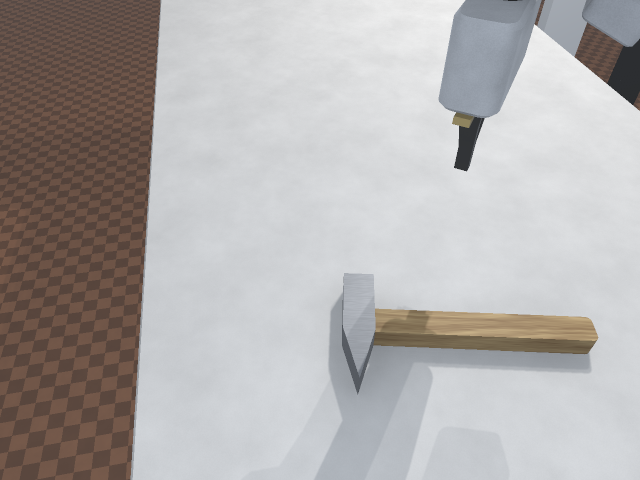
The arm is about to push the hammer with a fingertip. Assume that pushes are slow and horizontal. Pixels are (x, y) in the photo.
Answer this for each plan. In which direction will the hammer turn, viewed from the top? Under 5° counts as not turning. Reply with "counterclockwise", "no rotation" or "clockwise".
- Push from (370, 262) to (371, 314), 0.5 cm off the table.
no rotation
